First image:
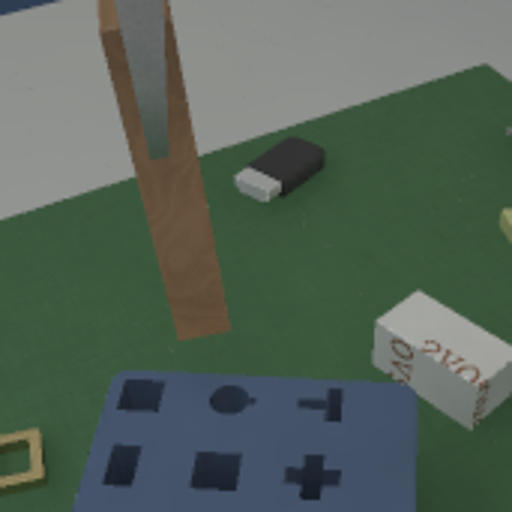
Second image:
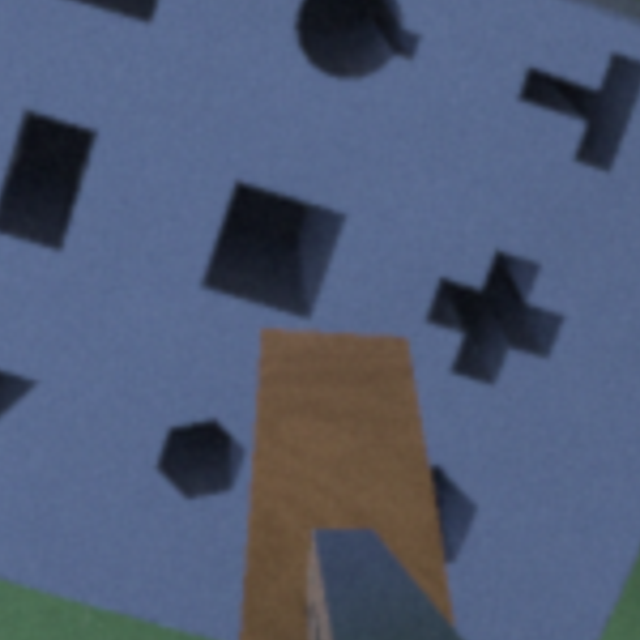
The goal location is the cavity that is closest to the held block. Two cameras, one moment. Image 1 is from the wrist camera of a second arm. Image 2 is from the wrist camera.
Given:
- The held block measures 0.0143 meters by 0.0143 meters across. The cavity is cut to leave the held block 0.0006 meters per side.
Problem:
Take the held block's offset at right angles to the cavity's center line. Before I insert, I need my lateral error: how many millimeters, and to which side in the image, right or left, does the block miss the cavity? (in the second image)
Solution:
3.5 mm, right
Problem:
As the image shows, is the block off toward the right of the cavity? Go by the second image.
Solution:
Yes
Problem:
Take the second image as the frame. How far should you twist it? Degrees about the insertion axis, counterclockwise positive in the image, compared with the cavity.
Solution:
-15
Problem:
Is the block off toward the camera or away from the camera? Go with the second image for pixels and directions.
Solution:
toward the camera
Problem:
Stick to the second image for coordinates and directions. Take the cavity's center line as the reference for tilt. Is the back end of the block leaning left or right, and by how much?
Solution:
Left, 3°
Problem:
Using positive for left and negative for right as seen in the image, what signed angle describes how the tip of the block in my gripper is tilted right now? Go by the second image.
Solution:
-3°
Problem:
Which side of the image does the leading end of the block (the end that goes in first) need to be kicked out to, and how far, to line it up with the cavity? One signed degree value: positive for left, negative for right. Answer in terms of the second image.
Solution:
3°
